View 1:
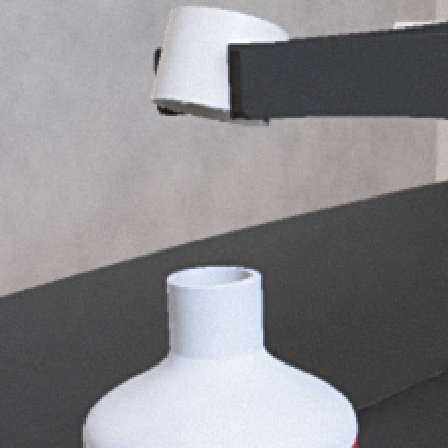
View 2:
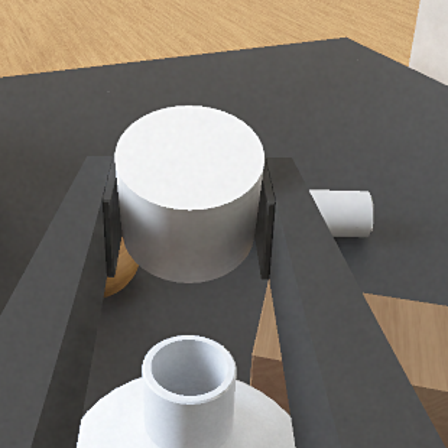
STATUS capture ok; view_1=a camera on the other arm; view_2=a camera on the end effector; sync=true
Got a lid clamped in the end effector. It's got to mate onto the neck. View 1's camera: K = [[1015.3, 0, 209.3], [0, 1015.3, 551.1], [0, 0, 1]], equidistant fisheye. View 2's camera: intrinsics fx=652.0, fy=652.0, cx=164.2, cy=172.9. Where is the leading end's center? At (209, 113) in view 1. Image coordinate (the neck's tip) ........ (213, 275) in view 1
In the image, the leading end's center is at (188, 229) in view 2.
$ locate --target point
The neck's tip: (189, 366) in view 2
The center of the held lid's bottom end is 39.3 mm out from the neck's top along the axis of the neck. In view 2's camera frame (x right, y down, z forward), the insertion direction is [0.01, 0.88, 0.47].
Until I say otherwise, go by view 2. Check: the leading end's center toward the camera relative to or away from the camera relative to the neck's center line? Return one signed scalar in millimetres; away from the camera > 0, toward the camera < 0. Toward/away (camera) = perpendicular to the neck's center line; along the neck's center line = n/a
0
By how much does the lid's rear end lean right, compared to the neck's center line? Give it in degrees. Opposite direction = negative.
0
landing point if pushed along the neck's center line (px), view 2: (186, 367)
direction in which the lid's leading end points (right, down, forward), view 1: [-0.22, 0.93, 0.31]
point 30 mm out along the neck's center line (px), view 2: (190, 264)
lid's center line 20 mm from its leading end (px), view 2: (189, 161)
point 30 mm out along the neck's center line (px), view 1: (208, 152)
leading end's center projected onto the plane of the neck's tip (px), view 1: (216, 276)
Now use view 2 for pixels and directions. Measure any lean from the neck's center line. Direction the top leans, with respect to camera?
Toward the camera.
